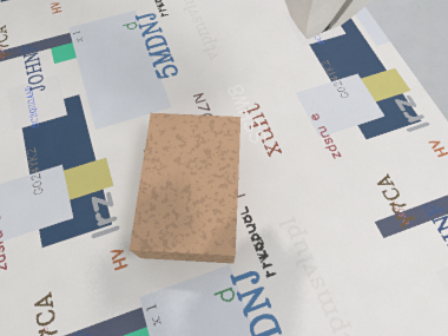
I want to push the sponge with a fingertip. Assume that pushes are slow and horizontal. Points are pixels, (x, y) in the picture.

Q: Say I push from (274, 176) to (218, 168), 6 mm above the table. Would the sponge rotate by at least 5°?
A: Yes.
